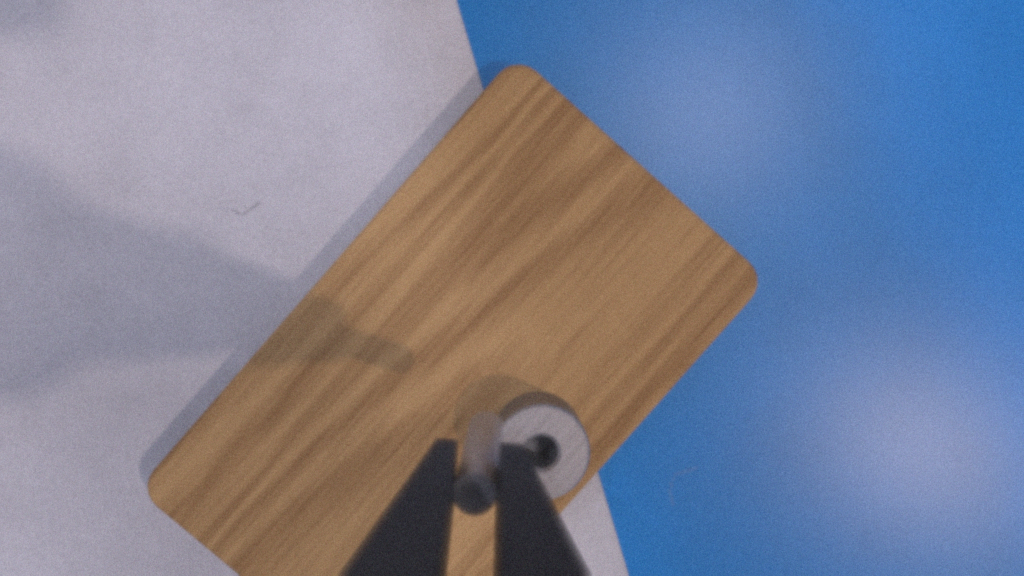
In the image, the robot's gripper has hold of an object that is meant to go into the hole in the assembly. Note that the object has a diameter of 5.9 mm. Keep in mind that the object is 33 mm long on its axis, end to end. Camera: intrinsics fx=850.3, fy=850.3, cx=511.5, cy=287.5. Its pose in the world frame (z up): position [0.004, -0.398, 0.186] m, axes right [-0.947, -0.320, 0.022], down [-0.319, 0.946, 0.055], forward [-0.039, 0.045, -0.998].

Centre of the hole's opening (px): (541, 452)
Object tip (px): (486, 427)
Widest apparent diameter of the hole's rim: 33 px
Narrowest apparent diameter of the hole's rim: 32 px
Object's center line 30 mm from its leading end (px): (475, 486)
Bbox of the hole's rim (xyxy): [525, 436, 558, 469]
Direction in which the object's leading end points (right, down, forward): [0.02, -0.11, 0.99]
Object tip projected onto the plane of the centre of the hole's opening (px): (486, 409)
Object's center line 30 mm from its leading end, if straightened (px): (484, 475)
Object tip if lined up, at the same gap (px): (546, 475)
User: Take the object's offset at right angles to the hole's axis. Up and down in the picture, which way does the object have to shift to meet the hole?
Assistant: Down
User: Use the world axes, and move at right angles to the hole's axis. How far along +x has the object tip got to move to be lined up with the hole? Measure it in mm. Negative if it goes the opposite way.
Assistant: -12.6
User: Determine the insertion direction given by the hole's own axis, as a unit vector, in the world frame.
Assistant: [0.00, 0.00, -1.00]
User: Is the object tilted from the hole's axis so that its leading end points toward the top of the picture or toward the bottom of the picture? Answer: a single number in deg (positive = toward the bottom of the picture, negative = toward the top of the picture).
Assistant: -3
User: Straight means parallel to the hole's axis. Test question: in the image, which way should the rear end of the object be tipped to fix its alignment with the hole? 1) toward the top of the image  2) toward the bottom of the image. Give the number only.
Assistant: 1
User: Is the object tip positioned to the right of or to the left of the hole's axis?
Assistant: Left
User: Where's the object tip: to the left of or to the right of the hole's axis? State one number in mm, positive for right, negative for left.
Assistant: -10.5
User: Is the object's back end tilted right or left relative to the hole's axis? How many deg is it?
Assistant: Left, 2°
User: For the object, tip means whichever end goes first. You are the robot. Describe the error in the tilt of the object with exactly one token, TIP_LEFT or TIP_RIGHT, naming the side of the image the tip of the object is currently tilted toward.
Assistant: TIP_RIGHT
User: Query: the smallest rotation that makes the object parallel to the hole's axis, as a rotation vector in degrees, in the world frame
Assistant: [4, -1, 0]
